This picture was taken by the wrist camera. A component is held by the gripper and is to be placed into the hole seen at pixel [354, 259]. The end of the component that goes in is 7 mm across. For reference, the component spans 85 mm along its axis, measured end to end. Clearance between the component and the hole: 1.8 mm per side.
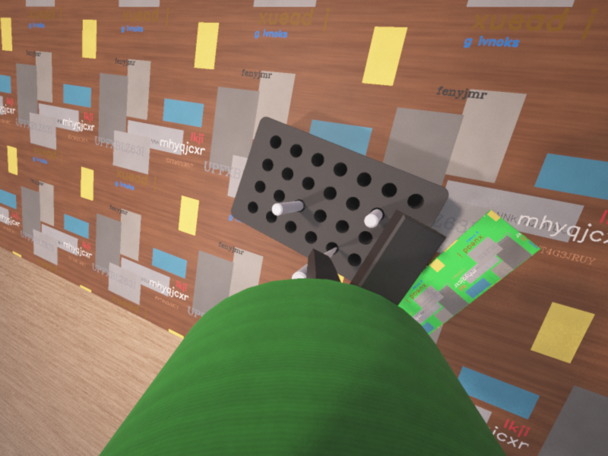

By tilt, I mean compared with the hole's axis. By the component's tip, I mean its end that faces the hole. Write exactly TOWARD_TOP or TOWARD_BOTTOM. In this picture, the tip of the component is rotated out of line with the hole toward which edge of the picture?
TOWARD_BOTTOM
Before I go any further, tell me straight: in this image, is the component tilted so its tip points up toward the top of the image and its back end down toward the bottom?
No
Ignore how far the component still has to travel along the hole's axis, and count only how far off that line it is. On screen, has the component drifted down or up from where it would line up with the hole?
Up
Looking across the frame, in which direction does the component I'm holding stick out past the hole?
To the left.
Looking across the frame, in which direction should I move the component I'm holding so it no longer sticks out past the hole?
To the right.
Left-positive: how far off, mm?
14.3 mm
